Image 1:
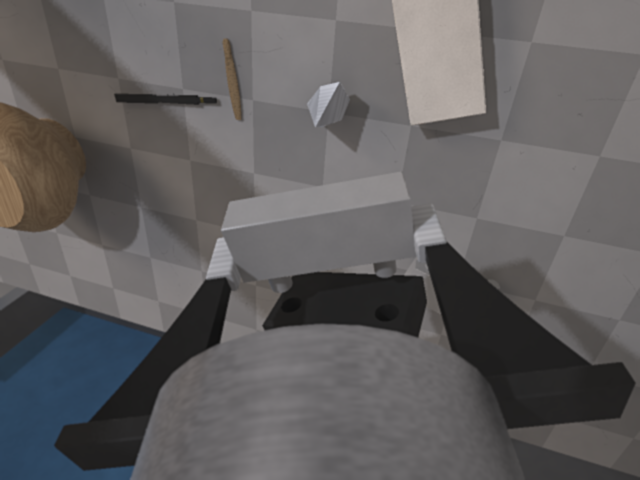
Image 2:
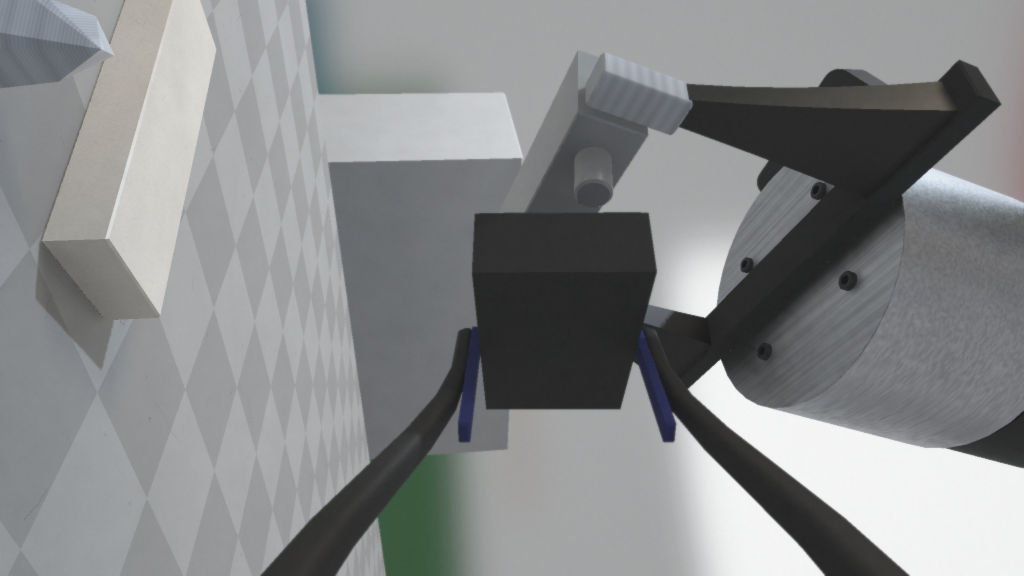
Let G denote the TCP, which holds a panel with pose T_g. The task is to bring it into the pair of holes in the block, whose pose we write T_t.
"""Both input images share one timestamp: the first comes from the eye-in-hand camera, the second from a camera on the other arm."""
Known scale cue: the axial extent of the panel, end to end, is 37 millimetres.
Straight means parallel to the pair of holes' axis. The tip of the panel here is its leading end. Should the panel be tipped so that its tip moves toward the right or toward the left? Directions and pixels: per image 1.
Its tip should move toward the right.
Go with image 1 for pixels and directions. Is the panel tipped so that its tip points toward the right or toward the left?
Its tip points toward the left.
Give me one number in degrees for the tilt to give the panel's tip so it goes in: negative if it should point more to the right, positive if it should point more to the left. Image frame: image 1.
-2°
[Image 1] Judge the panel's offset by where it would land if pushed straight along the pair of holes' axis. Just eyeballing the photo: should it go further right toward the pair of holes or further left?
It should go further left.
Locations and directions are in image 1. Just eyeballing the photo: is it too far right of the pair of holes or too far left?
It's too far right.
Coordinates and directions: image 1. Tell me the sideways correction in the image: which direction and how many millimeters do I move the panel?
Left, 2 mm
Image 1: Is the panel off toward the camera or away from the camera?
away from the camera
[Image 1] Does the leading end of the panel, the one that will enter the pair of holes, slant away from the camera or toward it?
away
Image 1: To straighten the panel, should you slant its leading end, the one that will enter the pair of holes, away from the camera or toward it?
toward
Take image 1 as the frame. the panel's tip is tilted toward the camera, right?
no
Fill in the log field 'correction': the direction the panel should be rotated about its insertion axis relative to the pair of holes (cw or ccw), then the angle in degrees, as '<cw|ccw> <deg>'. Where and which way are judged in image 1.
cw 20
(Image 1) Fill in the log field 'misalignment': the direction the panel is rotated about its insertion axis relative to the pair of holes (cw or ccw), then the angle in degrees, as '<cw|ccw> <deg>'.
ccw 20
